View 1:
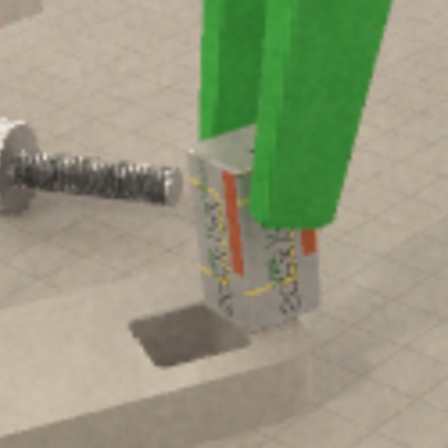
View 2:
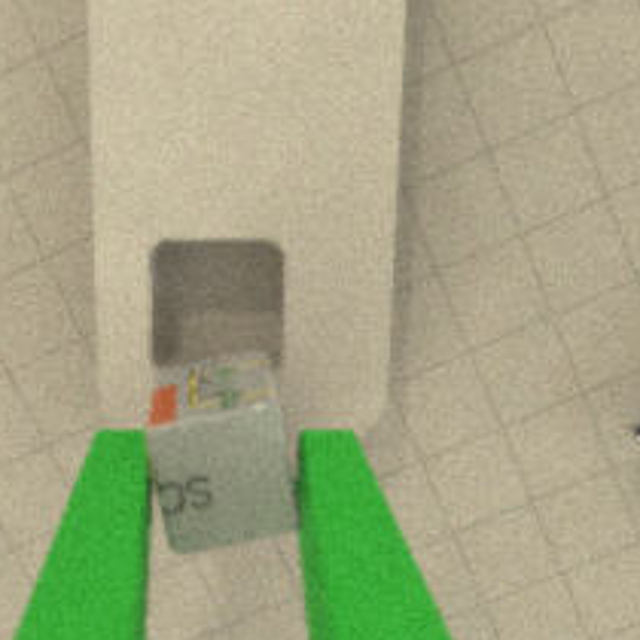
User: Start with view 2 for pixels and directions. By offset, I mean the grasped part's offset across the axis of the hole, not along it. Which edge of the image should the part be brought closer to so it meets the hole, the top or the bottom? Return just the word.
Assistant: top

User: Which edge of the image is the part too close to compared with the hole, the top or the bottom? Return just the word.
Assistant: bottom

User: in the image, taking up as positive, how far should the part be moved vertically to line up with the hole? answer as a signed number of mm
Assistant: +13 mm

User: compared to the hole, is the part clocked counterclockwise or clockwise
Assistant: counterclockwise

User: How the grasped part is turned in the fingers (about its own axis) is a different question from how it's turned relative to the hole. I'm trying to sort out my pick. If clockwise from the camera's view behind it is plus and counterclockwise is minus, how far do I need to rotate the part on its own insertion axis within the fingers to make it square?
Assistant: 12°

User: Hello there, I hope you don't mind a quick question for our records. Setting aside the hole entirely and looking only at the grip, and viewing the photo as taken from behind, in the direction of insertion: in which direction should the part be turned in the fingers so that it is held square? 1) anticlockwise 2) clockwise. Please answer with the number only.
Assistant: 2

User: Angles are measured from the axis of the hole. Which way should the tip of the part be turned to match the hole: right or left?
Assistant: Right

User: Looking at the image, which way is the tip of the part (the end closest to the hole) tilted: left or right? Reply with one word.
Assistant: left
